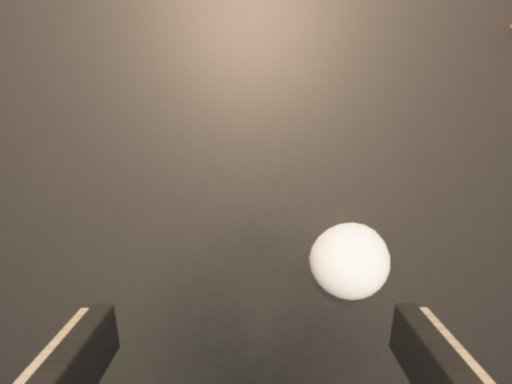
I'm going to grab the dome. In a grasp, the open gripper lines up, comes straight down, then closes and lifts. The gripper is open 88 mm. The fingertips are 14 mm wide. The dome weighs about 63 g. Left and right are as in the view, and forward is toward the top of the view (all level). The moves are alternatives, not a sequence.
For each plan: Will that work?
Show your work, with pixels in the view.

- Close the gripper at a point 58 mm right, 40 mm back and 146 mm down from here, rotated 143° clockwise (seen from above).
Open fingertips: (281, 271) and (366, 213)
Their height above the table: 24 mm
Way in: clear.
Between the pads: nothing. They close 6 mm to the side of it.
Answer: No.

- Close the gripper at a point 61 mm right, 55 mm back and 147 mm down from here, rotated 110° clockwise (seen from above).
Open fingertips: (305, 299) and (345, 213)
Their height above the table: 23 mm
Way in: clear.
The fingers overlap it by 5 mm from their tips.
They meet a corner or a slope.
That's too steep for friction to hold.
Answer: No.
